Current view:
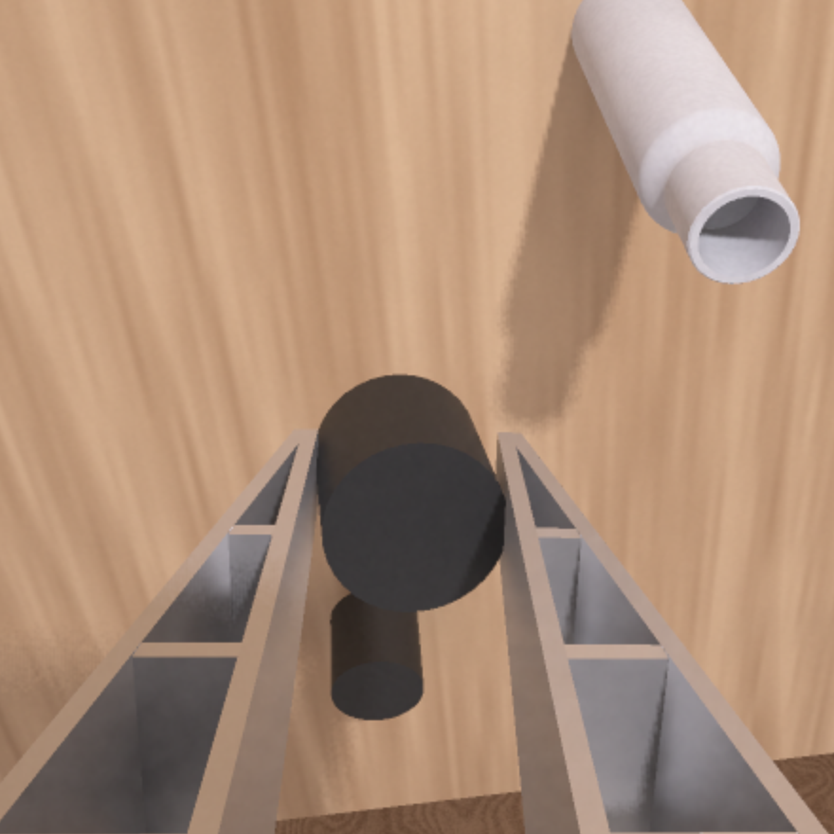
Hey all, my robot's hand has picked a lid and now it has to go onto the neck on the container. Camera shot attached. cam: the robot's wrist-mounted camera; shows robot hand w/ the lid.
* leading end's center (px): (396,449)
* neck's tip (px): (744,237)
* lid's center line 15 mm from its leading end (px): (411,511)
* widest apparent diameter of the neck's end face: 118 px
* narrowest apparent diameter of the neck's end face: 91 px
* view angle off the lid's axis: 25°
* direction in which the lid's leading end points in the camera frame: [-0.16, -0.32, 0.93]
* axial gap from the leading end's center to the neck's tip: 7 mm
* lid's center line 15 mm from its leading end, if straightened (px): (404,549)
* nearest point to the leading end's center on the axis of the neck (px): (763,271)
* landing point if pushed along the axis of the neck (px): (393,411)

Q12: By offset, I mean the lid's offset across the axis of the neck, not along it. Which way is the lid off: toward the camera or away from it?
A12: Away from the camera, 10 mm.

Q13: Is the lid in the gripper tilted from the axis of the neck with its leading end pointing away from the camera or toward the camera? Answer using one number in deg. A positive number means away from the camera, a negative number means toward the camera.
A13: +16

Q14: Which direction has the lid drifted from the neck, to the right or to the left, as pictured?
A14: It has drifted to the left.

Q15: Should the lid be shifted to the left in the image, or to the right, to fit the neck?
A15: It should be shifted to the right.

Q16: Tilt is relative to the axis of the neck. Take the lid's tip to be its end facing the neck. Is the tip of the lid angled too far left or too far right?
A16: Too far left

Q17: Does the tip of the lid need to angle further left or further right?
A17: Further right
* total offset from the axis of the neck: 44 mm
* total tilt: 18°
